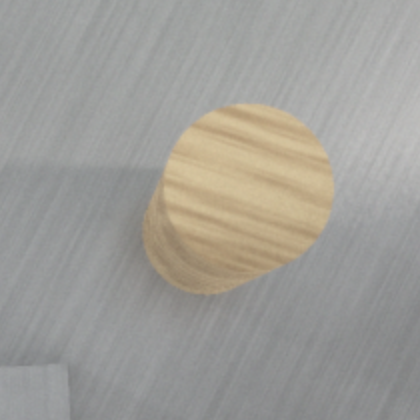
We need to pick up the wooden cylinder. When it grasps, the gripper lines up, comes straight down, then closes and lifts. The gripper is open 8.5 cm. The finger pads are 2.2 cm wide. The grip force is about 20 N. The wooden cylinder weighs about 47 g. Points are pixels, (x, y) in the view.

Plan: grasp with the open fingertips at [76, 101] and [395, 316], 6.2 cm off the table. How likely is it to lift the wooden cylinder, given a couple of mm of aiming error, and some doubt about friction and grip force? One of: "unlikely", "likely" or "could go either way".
likely
